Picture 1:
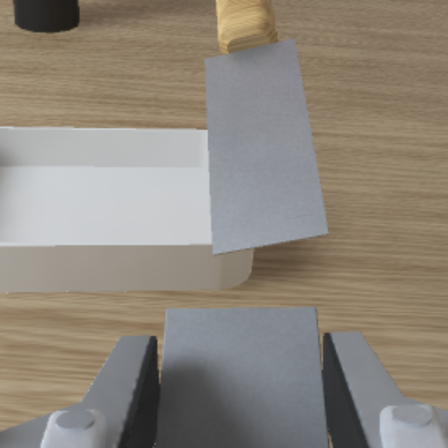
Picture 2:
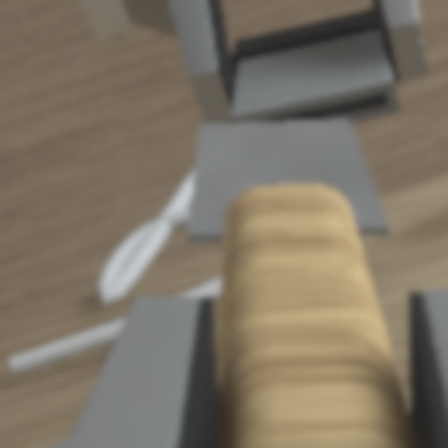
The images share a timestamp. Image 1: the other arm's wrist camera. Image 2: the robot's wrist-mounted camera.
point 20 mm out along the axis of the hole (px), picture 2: x=317, y=152
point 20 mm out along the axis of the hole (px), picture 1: x=241, y=235
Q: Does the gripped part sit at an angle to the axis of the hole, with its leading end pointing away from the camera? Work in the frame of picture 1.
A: yes
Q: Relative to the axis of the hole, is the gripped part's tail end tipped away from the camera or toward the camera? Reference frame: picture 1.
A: toward
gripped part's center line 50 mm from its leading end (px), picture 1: x=252, y=78
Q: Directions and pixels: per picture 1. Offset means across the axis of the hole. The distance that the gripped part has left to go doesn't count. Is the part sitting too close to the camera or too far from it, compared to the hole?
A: Too close
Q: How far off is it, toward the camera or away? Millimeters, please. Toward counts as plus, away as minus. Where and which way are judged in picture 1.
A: +4 mm
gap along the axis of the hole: 14 mm
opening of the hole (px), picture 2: x=315, y=115
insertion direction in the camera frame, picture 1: [-0.03, 0.72, -0.69]
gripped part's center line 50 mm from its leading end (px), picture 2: x=285, y=209
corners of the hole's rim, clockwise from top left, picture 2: x=242, y=124, x=386, y=92, x=389, y=105, x=245, y=137
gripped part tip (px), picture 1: x=270, y=245
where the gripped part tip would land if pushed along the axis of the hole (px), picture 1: x=272, y=303
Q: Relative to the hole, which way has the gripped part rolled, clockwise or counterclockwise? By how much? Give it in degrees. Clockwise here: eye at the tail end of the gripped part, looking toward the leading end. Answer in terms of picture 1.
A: clockwise, 11°
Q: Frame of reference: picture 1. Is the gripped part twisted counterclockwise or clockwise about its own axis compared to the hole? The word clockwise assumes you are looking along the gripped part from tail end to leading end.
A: clockwise
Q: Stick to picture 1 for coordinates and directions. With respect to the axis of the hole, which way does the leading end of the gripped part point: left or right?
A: right
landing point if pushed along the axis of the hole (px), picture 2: x=275, y=99
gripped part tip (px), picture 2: x=274, y=123
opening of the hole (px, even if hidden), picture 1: x=241, y=316
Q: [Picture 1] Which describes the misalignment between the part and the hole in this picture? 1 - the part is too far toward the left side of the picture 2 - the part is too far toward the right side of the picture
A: 2
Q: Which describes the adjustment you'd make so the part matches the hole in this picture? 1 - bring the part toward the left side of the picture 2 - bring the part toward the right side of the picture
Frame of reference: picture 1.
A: 1
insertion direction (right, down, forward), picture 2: [0.03, -0.20, 0.98]
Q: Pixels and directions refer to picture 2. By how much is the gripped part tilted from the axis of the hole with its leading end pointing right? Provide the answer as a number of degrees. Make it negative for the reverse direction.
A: -2
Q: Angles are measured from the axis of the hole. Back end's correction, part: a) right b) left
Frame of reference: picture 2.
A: b
